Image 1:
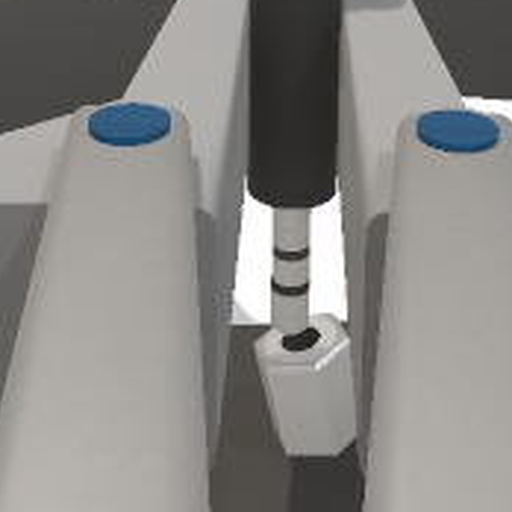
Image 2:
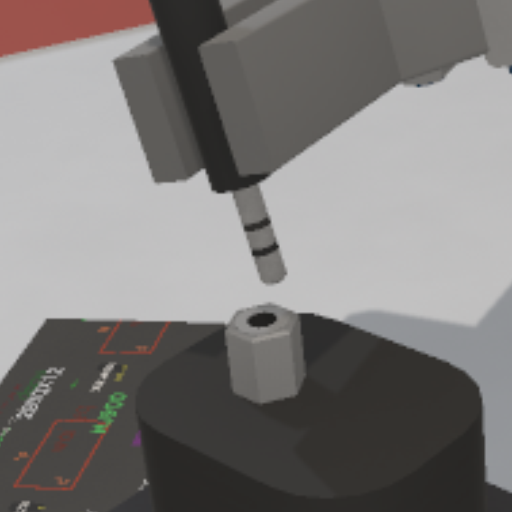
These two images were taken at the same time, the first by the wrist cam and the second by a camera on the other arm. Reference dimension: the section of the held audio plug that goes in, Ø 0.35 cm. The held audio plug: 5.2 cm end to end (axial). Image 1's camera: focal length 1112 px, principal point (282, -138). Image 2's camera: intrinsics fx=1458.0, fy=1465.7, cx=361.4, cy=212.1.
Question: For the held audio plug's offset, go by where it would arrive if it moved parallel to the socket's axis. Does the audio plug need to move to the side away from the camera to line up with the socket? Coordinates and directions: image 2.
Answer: No
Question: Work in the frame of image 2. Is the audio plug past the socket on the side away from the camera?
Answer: Yes
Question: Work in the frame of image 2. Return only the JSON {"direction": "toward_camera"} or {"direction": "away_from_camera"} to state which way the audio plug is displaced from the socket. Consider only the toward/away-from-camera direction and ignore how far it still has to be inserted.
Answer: {"direction": "away_from_camera"}
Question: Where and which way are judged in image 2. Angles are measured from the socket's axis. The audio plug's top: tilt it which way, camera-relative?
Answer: Toward the camera.
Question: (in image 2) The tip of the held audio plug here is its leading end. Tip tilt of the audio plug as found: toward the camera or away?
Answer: As found, the tip is tilted 7.3° toward the camera.
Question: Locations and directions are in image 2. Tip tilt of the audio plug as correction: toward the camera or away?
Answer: As correction, the tip should be tilted 7.3° away from the camera.
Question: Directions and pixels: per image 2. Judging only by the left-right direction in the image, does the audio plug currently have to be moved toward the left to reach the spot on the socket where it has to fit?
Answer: Yes
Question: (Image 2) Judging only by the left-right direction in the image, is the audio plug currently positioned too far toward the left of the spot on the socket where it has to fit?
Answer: No
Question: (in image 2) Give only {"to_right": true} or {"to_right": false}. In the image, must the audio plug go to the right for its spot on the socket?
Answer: {"to_right": false}
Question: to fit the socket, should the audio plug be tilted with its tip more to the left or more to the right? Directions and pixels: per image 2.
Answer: left
